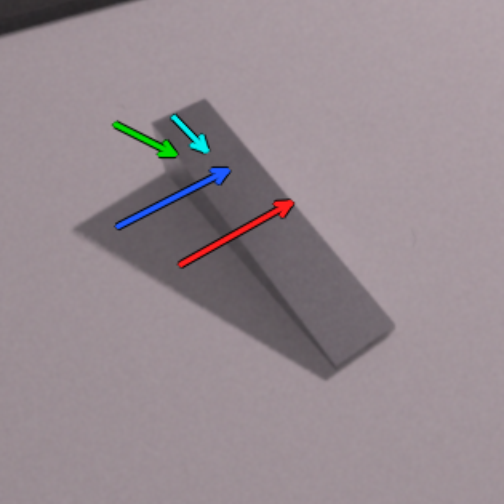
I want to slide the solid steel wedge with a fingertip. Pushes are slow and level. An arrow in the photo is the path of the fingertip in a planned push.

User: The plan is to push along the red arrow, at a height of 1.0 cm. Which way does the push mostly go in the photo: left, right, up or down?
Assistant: right

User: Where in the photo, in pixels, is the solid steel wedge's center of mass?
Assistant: [240, 200]

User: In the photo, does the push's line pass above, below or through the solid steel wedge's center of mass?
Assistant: Below it

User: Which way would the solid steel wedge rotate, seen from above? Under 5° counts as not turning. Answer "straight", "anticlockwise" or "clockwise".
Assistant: anticlockwise
